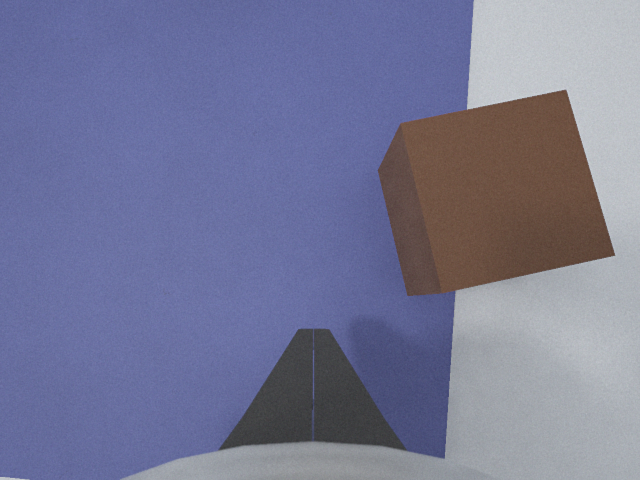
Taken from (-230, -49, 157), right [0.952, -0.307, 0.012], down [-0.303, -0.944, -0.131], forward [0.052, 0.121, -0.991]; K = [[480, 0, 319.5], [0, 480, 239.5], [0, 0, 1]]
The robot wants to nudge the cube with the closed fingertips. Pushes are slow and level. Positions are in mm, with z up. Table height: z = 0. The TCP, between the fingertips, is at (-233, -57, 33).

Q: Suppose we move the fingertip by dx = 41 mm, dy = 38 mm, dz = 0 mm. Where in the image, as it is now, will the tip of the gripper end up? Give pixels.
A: (416, 150)

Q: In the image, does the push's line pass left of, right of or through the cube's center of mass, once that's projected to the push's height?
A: Left of it

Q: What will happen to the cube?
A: It slides, and turns clockwise by about 20° (seen from above).

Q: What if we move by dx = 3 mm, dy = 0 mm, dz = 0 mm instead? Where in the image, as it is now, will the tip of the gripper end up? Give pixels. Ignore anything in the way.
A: (324, 331)
